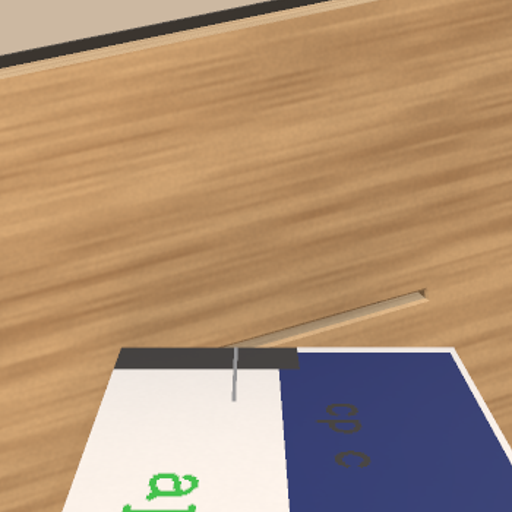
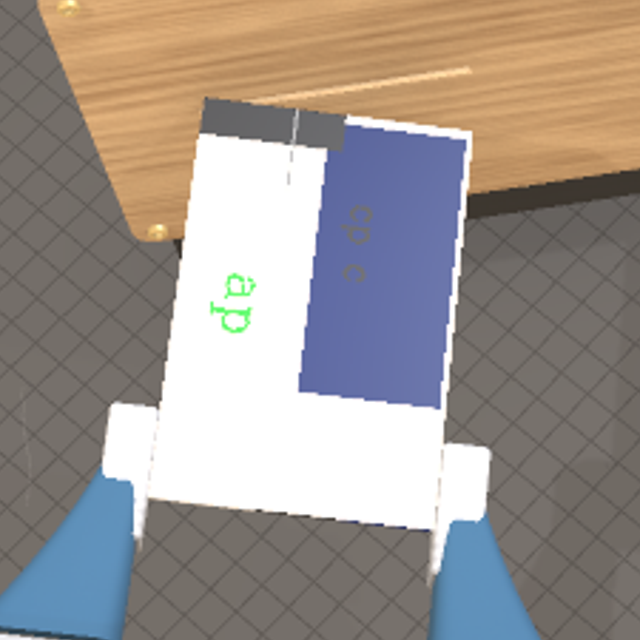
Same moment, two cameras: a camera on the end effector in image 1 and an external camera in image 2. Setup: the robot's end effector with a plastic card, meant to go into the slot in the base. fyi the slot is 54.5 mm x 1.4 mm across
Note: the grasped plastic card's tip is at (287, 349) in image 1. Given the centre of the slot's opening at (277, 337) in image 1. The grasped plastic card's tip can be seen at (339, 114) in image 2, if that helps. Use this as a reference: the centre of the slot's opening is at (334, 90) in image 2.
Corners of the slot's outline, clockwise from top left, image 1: (122, 377), (420, 292), (421, 300), (124, 386)
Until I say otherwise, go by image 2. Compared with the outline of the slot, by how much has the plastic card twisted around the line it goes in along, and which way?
Clockwise, 11.2°.
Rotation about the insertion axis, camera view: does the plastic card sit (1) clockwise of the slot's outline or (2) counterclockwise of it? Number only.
1
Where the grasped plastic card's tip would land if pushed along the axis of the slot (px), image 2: (336, 90)
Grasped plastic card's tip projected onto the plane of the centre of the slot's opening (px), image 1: (278, 337)
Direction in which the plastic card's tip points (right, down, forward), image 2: [0.07, -0.90, 0.44]
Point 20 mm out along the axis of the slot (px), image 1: (310, 384)
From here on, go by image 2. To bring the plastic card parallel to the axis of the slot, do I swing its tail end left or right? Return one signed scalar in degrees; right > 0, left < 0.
+12.2
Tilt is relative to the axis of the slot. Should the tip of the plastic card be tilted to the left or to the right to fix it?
The tip should be tilted to the left.
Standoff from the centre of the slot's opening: 6 mm
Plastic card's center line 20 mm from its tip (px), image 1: (293, 407)
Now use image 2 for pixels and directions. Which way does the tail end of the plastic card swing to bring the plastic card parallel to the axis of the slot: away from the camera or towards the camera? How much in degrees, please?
0.3 degrees towards
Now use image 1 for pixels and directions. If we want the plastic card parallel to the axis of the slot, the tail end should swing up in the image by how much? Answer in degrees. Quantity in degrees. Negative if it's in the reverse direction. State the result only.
+1.9
